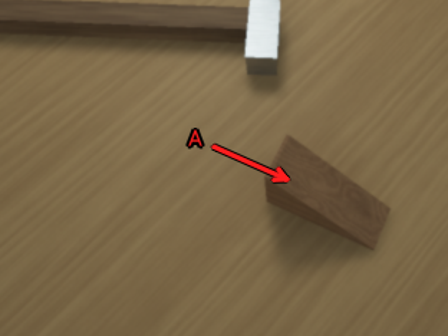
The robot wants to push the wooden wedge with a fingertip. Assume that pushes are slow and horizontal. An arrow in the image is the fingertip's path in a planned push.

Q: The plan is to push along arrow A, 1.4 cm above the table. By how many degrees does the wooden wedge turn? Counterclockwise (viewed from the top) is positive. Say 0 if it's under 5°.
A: 0
